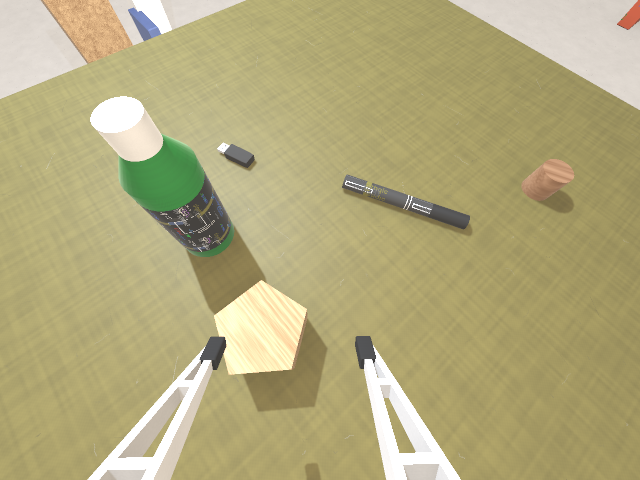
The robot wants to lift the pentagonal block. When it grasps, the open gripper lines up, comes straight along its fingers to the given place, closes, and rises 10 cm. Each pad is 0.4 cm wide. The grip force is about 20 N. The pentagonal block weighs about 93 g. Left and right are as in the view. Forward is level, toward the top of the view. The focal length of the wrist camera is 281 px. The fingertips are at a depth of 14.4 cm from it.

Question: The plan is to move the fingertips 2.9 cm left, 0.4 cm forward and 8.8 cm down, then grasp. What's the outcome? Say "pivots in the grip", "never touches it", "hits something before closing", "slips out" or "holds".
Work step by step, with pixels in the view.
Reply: Open fingertips: [219, 345] and [302, 344]
Their height above the table: 3.1 cm
Way in: clear.
The fingers overlap it by 2.1 cm from their tips.
Width at the pads: 5.8 cm
Once gripped, the pads press on it about 20° from head-on.
Weight: about 93 g
Center of mass: [264, 331]
The pads can hold that.
Answer: holds
